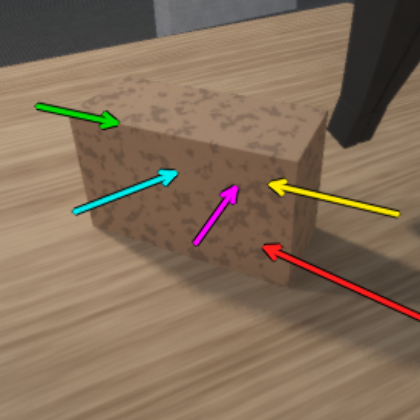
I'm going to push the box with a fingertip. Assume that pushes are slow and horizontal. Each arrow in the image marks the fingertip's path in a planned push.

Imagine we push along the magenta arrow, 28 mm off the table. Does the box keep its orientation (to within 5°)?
No
